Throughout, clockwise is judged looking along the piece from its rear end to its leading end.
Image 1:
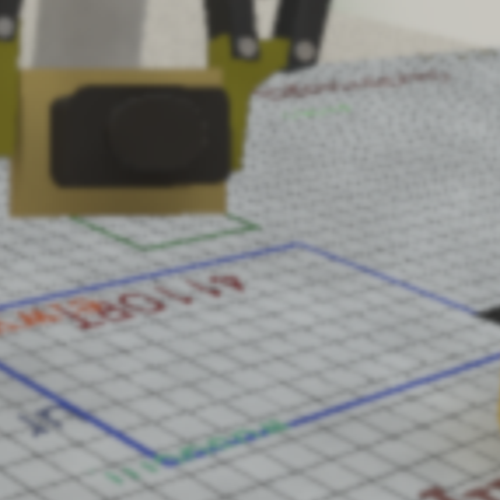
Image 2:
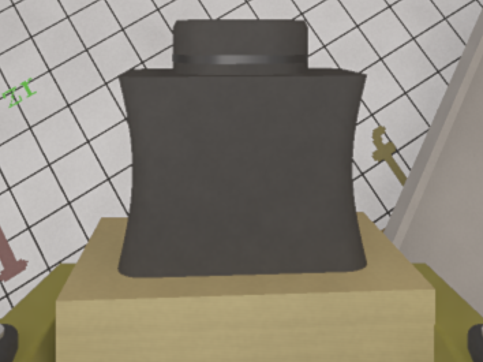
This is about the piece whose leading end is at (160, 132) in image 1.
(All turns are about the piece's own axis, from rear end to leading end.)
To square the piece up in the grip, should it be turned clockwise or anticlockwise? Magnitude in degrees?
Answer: 4 degrees anticlockwise
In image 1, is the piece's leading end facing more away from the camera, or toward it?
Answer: toward
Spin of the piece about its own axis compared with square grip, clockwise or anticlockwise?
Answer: clockwise
